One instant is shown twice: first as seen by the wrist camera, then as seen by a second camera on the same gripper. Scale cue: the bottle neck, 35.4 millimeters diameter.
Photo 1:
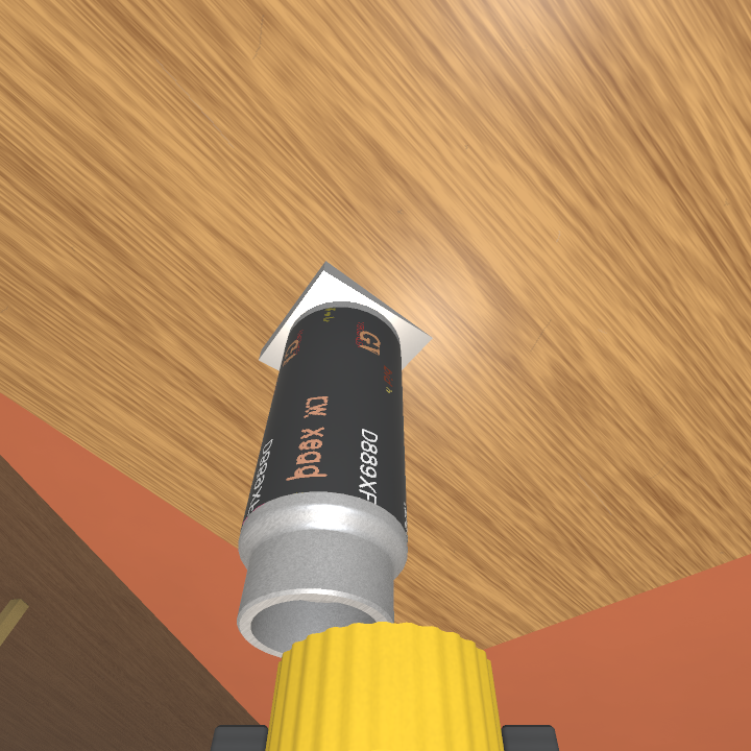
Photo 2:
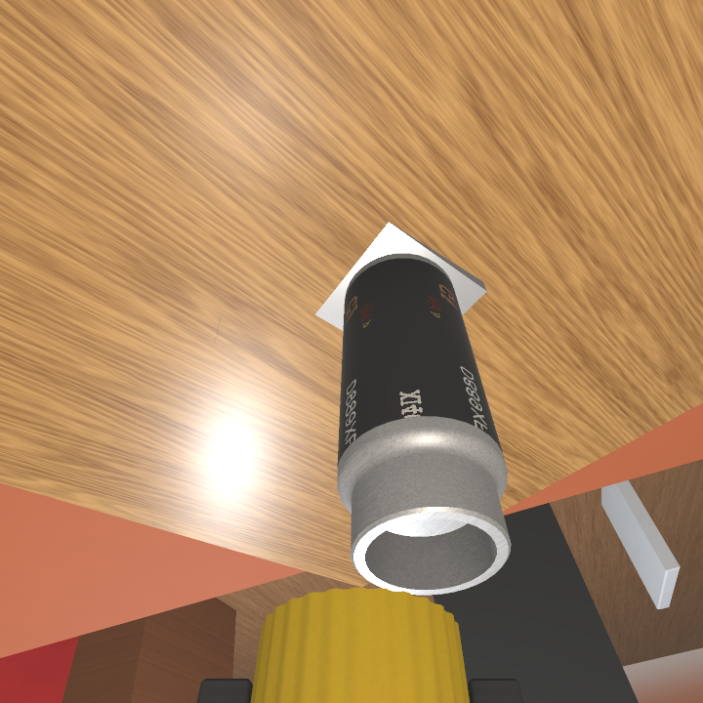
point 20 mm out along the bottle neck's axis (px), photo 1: (305, 734)
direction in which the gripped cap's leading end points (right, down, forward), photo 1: [0.00, -0.63, 0.78]
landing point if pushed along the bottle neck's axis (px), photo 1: (384, 612)
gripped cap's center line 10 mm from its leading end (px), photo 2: (360, 688)

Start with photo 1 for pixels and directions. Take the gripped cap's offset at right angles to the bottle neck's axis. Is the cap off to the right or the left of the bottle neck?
It's off to the right.
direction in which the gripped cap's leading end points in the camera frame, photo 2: [0.00, -0.63, 0.78]
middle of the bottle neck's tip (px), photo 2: (430, 557)
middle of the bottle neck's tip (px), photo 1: (315, 631)

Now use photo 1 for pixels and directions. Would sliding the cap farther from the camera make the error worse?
No
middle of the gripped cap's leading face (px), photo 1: (384, 673)
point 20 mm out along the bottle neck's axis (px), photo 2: (442, 656)
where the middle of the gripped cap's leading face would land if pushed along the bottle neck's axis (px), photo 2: (360, 578)
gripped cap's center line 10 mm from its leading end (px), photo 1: (384, 731)

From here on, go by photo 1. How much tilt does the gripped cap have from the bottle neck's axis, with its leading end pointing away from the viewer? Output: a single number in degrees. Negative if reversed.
+1

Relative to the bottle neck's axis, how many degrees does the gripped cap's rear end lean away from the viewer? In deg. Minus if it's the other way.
-1
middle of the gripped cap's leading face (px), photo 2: (360, 634)

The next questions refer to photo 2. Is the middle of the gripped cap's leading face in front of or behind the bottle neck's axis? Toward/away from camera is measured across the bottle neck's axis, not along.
behind
